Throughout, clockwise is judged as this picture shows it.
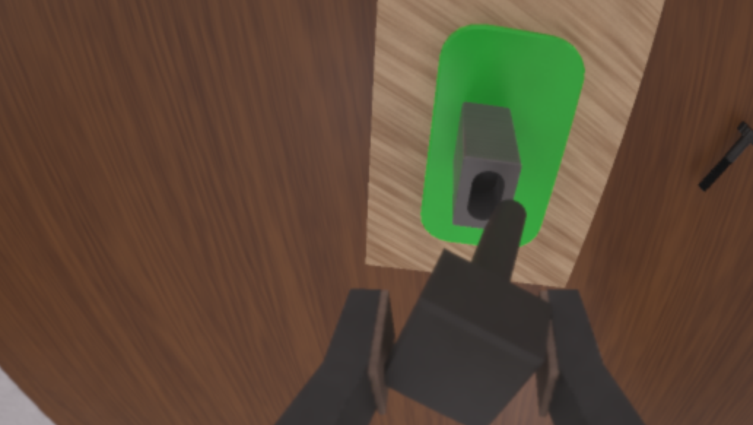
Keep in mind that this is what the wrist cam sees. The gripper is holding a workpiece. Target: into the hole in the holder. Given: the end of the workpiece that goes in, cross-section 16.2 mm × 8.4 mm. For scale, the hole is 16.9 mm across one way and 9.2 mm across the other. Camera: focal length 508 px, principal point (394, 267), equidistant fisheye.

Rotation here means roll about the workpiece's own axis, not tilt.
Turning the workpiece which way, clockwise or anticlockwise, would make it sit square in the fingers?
Anticlockwise
